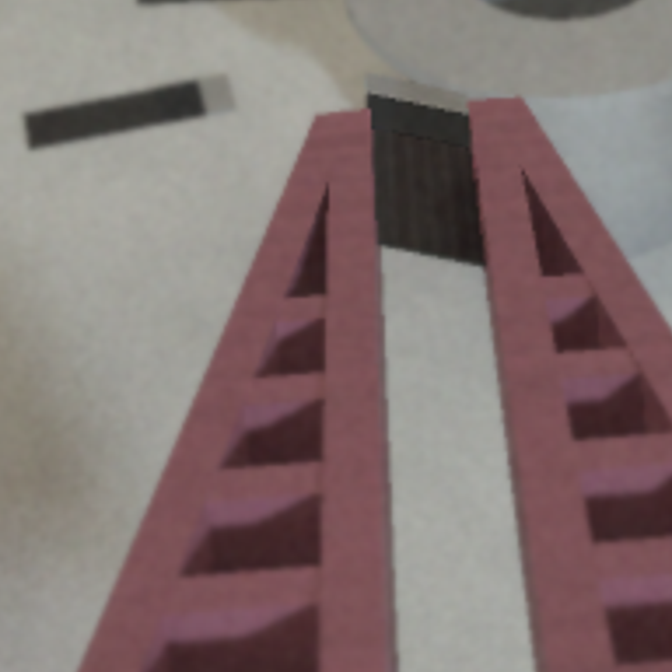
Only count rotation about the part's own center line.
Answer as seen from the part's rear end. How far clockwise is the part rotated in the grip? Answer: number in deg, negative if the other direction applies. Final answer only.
18
